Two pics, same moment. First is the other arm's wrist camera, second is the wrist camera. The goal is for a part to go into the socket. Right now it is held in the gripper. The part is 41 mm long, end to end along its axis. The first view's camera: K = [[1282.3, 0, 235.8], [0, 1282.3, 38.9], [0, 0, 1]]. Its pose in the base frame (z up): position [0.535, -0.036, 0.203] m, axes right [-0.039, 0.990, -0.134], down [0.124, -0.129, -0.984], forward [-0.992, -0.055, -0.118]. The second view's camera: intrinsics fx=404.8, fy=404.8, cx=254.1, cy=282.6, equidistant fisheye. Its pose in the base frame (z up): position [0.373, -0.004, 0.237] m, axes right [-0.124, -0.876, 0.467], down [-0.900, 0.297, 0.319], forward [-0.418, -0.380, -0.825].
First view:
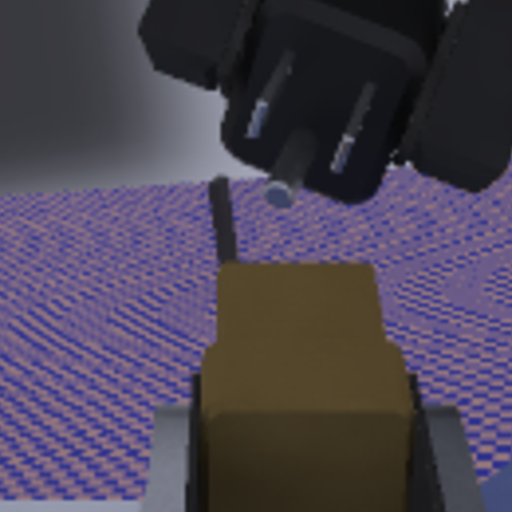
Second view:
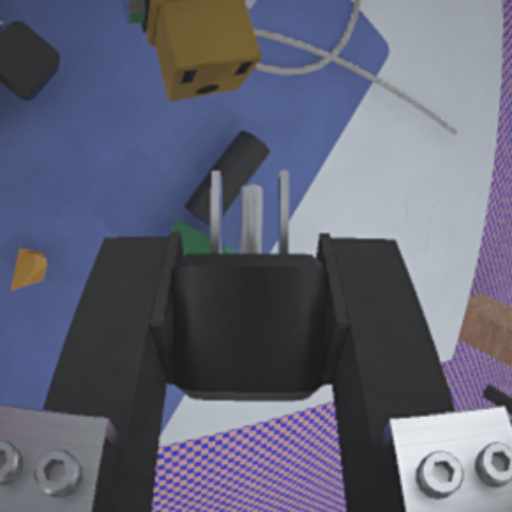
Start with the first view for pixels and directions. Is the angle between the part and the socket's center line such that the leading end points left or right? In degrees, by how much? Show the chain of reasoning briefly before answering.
Leading end at (288, 166)
30 mm back along its center line: (336, 66)
If it were straight, that would be at (281, 76)
The difference has a component of 54.9 px right
At about 6.2 px/mm, that's 54.9 / 6.2 = 8.9 mm
Its back end leans asin(8.9 / 30) = 17° that way, so its leading end points left
Final answer: Left, 17 degrees
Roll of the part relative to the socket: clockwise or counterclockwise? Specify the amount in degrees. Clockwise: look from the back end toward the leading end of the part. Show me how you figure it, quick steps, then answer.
Across its leading end, its midline runs from (242, 147) to (335, 185)
Matched to the socket, that would run from (240, 158) to (338, 174)
So it's rolled about 16° counterclockwise
Final answer: Counterclockwise, 16 degrees
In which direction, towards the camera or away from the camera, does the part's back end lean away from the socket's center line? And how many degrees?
Towards, 4 degrees
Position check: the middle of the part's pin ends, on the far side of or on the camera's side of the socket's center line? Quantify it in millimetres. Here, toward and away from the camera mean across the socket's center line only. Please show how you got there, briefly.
The first view: leading end at (288, 166), socket at (294, 333)
The second view: leading end at (250, 179), socket at (211, 80)
Let g be the gap along the axis, d the offset away from the first view's camera, and s the offset to the right in the first view
s ≈ 0.8 mm
In the first view it looks 22.9 mm out along the axis: 0.59 g - 0.81 d = 22.9
In the second view it looks 21.6 mm out along the axis: 0.94 g + 0.31 d - 0.12 s = 21.6
Solving: g = 26.1 mm, d = -9.2 mm
Final answer: Camera's side, 9.2 mm
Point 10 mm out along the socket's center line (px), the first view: (291, 287)
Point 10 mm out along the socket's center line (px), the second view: (222, 119)
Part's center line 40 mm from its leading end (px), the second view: (249, 374)
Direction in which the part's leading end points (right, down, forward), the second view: [0.01, -1.00, -0.01]
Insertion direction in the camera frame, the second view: [-0.25, -0.95, -0.17]
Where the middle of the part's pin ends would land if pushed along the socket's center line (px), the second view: (219, 64)
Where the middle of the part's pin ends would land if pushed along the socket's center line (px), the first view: (296, 269)
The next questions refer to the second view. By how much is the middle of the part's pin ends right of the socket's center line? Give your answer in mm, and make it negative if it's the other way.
+2.6
